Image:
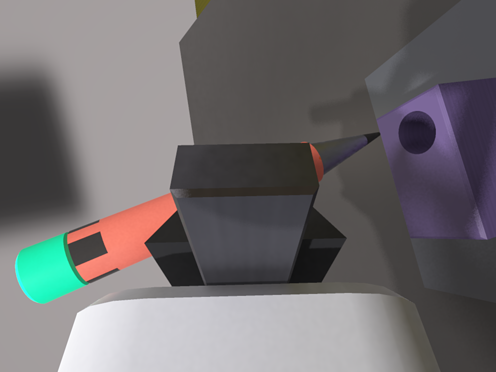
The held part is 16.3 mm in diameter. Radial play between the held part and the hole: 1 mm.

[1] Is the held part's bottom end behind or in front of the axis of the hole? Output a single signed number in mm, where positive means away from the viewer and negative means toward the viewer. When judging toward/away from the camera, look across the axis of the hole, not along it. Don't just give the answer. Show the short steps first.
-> Leading end at (378, 133), hole at (415, 132)
Gap along the axis ≈ 17.3 mm
Pushed straight in, it lands at (411, 128)
Its miss has a component of 4.1 px away from the viewer
Scale that way ≈ 2.02 px/mm
Offset = 4.1 / 2.02 = 2.0 mm
Answer: 2.0

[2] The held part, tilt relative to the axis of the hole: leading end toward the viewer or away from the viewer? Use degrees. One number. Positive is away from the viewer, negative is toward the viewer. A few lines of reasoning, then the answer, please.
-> If it were straight, the held part would be seen about 48° from end-on
It's seen about 46° from end-on
Its rear end leans 48 - 46 = 2° toward the viewer, so its leading end points away from the viewer
Answer: 2

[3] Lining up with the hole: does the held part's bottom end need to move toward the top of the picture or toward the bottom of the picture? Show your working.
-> Leading end at (378, 133), hole at (415, 132)
Gap along the axis ≈ 17.3 mm
Pushed straight in, it lands at (411, 128)
Its miss has a component of 5.0 px toward the top of the picture
Scale that way ≈ 2.34 px/mm
Offset = 5.0 / 2.34 = 2.1 mm
Answer: down
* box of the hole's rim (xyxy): [398, 110, 435, 154]
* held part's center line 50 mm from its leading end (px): (276, 176)
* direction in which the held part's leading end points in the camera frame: [0.88, -0.36, 0.30]
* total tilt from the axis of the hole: 11°
